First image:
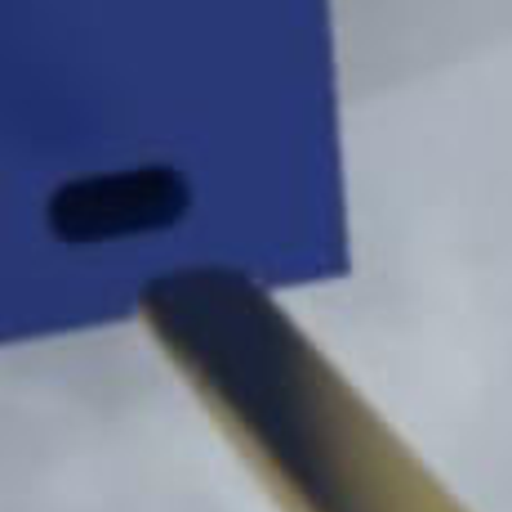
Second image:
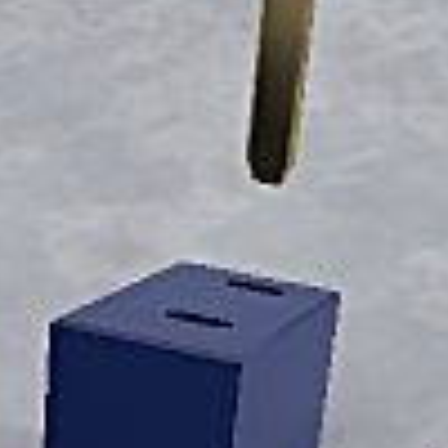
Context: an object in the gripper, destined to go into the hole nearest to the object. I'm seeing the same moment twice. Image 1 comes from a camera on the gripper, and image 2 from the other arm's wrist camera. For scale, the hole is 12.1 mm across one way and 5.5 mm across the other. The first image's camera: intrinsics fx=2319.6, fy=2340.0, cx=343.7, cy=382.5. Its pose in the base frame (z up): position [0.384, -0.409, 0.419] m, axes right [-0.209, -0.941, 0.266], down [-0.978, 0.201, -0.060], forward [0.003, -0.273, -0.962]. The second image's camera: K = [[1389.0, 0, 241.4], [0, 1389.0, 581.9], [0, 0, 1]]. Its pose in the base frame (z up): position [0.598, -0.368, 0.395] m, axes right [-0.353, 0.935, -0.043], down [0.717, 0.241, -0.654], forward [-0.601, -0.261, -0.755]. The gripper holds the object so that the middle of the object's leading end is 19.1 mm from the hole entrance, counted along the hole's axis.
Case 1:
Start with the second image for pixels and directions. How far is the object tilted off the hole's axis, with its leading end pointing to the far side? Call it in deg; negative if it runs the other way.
0.0
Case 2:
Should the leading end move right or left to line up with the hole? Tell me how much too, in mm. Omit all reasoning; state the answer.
0.0 mm
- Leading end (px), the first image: (182, 282)
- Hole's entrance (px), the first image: (119, 204)
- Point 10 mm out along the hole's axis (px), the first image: (151, 243)
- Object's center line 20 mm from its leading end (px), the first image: (264, 381)
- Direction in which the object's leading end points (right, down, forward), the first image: [-0.33, -0.36, 0.87]
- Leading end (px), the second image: (267, 183)
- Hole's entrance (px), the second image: (255, 287)
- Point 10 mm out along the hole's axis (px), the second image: (261, 233)
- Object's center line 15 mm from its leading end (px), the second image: (277, 96)
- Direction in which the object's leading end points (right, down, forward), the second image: [-0.11, 0.90, 0.43]
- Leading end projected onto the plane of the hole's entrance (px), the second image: (255, 287)
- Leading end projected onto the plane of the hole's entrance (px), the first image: (119, 204)
